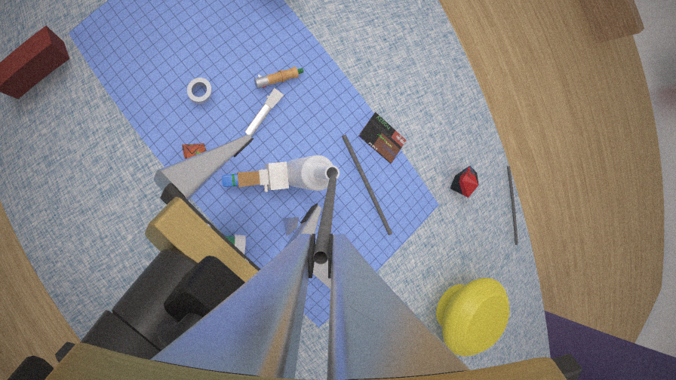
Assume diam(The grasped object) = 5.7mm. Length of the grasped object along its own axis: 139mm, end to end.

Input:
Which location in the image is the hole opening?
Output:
[332, 173]

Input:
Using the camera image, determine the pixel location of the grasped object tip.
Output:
[332, 179]

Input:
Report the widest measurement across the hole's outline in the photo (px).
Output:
12

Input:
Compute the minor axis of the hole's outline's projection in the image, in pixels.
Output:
11

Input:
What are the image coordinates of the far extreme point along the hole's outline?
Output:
[337, 173]

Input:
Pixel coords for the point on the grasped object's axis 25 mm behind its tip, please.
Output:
[331, 186]

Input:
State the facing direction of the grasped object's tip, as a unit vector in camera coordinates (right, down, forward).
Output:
[0.02, -0.24, 0.97]

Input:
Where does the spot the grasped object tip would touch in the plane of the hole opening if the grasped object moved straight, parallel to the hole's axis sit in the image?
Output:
[332, 179]

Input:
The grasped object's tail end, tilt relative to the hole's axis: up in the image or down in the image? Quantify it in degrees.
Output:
12° down

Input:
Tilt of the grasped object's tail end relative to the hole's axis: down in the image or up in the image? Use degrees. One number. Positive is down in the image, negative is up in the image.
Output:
12

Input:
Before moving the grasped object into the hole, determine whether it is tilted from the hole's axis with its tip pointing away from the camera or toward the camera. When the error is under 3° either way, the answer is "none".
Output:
Away

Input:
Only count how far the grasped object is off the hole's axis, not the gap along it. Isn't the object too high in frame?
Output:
No
